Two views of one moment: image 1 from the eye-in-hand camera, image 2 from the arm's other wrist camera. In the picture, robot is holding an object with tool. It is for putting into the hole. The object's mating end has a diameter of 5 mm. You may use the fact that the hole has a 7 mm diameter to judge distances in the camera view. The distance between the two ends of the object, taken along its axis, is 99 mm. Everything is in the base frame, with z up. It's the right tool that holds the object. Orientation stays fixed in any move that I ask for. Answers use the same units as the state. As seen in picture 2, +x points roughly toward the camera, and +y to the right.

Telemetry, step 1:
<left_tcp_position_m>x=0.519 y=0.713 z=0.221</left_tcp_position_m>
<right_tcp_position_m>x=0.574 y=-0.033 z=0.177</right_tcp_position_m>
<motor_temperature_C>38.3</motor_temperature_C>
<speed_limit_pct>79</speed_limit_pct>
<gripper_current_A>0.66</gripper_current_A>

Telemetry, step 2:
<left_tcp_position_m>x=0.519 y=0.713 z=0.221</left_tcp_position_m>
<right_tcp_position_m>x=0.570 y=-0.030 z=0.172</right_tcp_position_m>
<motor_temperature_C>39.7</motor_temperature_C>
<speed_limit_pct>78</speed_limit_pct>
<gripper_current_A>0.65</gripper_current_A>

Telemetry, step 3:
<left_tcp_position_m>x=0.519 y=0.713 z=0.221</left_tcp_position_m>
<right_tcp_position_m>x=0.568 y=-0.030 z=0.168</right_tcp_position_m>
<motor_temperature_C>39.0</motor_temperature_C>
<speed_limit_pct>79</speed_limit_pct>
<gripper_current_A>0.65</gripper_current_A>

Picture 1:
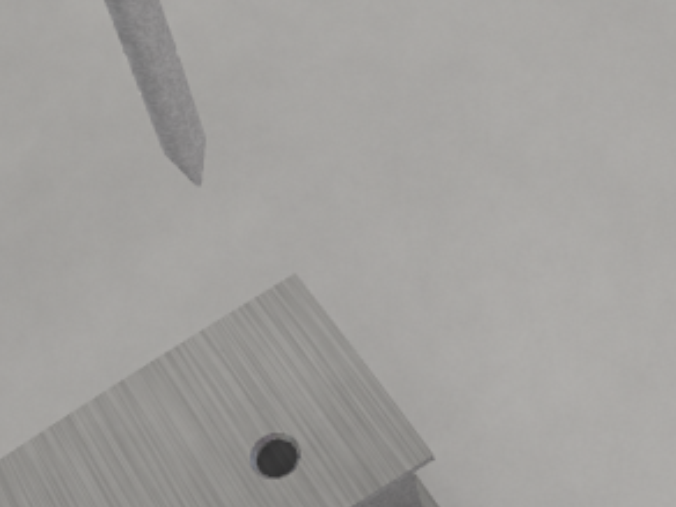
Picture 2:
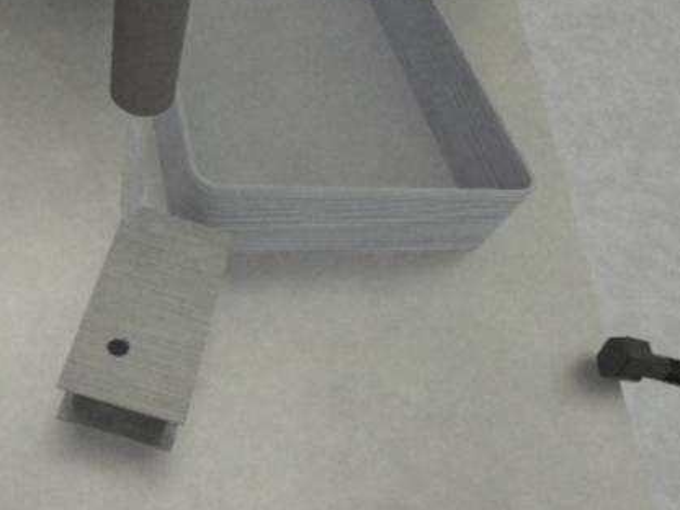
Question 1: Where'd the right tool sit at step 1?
x=0.574 y=-0.033 z=0.177
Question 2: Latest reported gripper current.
0.65 A
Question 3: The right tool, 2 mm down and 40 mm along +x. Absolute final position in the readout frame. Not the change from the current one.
x=0.608 y=-0.030 z=0.166
